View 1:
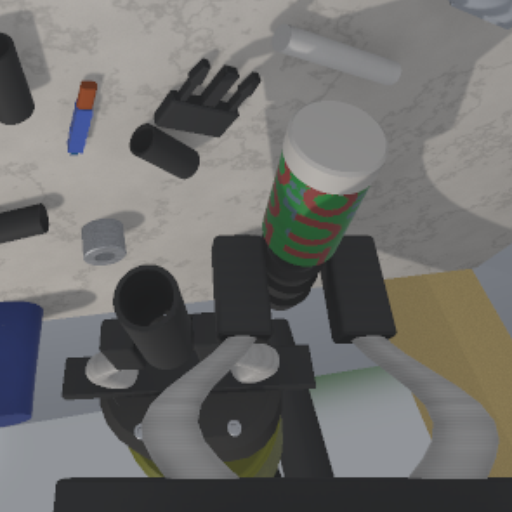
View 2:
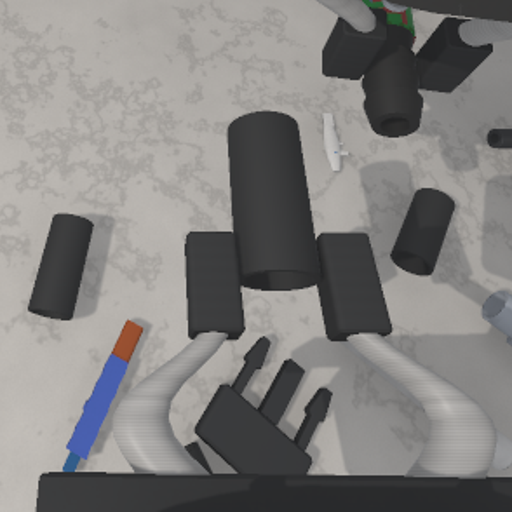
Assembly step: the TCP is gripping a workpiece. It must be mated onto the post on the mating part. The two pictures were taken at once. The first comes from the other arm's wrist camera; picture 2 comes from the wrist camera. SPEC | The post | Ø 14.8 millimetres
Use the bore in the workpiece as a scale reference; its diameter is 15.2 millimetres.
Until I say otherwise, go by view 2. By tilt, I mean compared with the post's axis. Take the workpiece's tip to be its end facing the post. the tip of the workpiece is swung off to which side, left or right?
left
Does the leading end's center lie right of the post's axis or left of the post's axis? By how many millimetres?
33 mm left
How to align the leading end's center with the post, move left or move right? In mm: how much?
33 mm right
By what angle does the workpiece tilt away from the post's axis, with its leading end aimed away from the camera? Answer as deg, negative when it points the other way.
-4
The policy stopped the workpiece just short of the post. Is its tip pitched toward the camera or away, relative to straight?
Its tip is pitched toward the camera.
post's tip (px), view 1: (276, 288)
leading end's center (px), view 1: (146, 296)
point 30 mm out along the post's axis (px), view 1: (260, 328)
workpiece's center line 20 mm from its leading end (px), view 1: (157, 320)
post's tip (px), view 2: (395, 125)
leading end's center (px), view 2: (262, 128)
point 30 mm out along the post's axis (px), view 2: (407, 233)
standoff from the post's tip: 7 mm
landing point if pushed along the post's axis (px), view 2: (263, 107)
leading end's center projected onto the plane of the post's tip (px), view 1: (145, 286)
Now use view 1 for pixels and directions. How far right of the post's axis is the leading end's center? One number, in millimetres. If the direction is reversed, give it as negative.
-33
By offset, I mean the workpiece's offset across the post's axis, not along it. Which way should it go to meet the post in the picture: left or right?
Right
